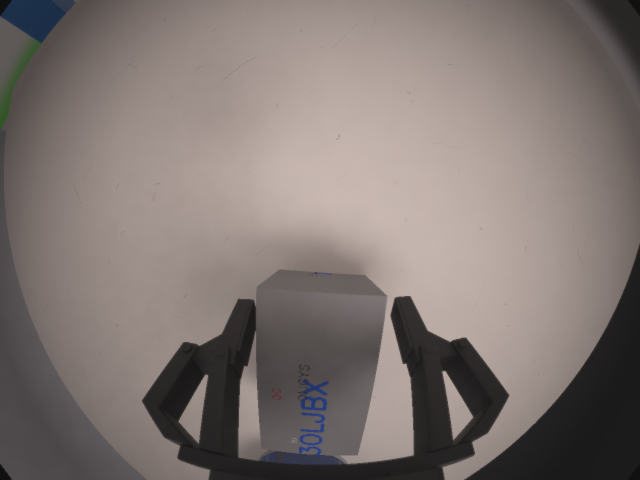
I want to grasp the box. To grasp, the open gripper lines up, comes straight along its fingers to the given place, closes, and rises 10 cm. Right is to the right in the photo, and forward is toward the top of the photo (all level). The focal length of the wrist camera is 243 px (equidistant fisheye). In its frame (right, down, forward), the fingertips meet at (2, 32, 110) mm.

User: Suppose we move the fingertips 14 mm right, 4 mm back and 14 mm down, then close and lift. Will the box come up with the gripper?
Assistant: No.

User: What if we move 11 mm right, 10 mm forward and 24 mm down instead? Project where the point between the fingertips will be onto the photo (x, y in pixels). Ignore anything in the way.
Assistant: (343, 280)

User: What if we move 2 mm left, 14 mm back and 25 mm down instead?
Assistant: (320, 319)
